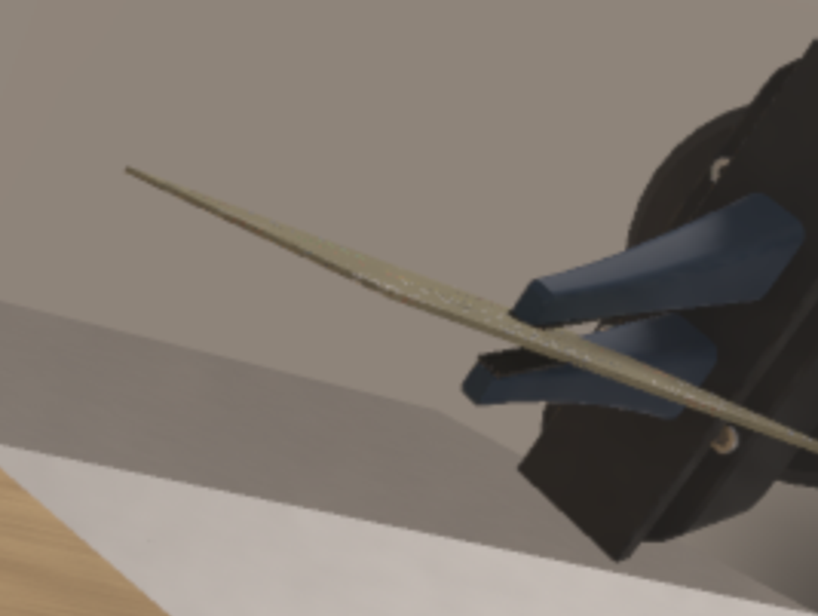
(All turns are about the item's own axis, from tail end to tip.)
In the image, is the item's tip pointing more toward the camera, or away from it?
Toward

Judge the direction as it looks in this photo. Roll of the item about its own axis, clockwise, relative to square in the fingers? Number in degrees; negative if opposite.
-22

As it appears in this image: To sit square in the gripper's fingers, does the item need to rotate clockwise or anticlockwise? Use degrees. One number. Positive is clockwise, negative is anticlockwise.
22
